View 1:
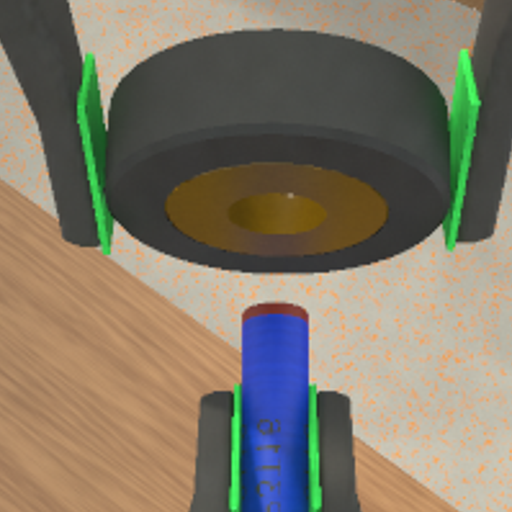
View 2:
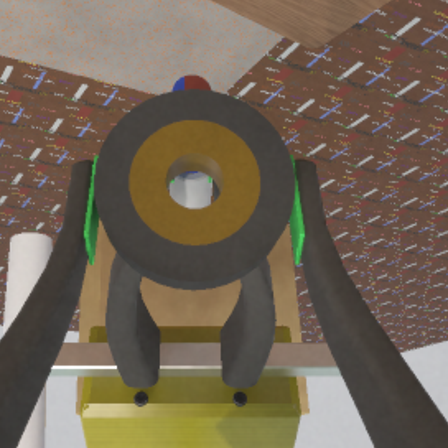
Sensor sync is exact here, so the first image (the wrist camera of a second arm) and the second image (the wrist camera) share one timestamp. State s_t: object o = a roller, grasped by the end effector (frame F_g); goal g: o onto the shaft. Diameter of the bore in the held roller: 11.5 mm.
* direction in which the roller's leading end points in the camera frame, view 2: [-0.02, 0.34, 0.94]
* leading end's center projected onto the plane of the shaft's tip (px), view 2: (193,199)
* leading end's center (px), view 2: (193,196)
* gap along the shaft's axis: 2 mm
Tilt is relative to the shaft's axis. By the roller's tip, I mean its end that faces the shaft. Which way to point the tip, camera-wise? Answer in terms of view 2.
Toward the camera.
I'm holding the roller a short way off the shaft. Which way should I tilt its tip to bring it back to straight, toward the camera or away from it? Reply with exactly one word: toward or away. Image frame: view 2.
toward
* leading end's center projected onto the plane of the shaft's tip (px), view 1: (276,232)
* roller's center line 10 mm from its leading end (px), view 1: (278,136)
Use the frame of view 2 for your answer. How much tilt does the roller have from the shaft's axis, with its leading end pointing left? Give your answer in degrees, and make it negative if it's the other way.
1
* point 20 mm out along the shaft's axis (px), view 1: (275,184)
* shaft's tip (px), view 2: (191,92)
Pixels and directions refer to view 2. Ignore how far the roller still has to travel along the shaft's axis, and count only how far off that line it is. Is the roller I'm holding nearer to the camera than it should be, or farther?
It's nearer than it should be.
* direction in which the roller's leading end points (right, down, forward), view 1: [-0.02, 0.97, -0.25]
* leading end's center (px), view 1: (276,214)
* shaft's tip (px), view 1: (275,314)
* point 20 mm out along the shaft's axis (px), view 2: (192,46)
